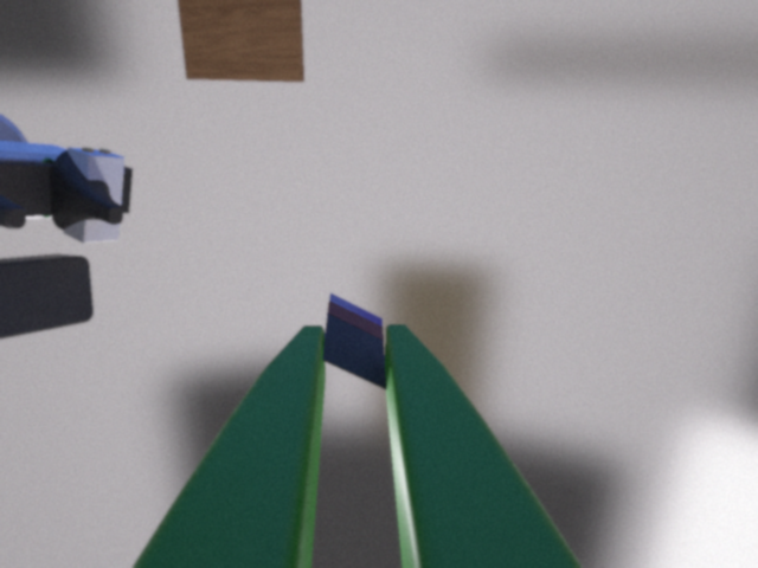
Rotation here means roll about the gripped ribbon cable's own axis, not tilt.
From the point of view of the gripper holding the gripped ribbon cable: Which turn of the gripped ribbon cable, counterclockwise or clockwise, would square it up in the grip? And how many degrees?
Counterclockwise, 29°

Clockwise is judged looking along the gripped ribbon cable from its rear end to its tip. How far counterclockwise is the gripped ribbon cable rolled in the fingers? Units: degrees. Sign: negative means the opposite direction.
-29

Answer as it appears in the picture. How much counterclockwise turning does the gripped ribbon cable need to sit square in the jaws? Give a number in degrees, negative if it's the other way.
29

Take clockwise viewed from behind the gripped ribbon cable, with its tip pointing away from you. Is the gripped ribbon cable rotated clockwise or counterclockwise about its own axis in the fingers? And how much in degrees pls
Clockwise, 29°
